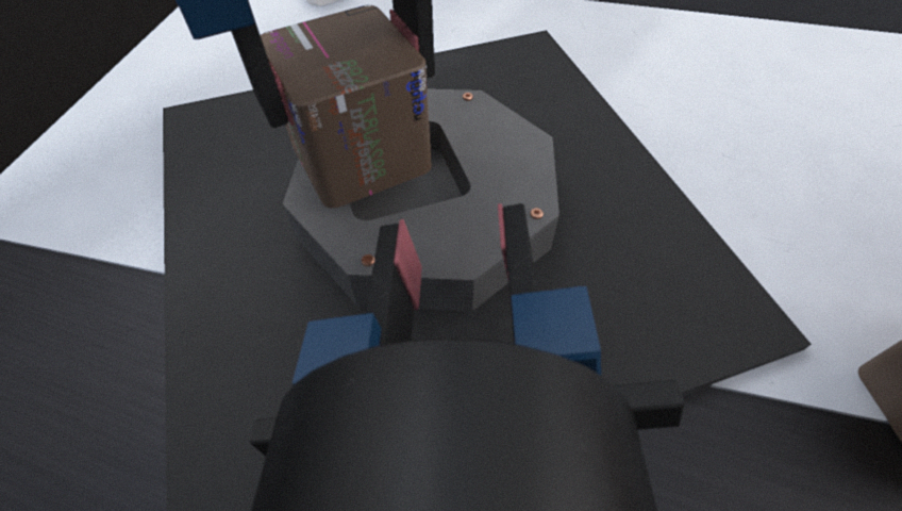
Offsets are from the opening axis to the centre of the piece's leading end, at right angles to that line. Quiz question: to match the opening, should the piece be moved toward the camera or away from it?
Toward it
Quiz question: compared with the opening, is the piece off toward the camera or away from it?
Away from it
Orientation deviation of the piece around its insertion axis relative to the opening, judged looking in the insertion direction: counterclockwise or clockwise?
counterclockwise
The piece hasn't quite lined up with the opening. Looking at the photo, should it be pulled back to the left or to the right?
It should be pulled back to the right.
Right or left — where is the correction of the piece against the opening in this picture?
Right
